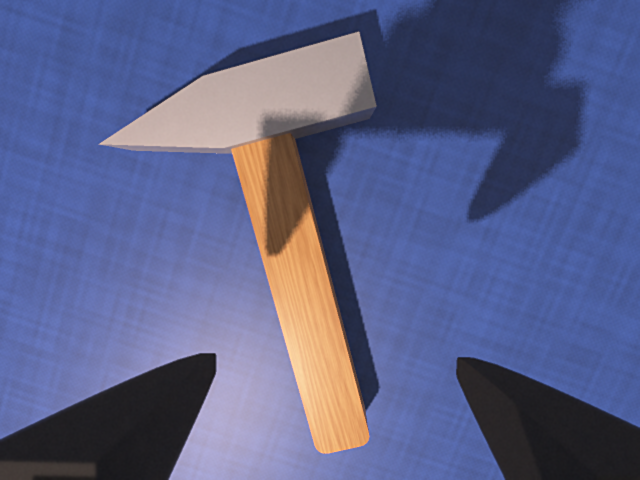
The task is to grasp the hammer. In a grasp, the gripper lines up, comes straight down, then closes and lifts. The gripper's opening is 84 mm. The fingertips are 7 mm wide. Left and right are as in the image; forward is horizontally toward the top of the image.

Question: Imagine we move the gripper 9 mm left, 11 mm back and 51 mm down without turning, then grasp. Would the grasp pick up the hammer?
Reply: No
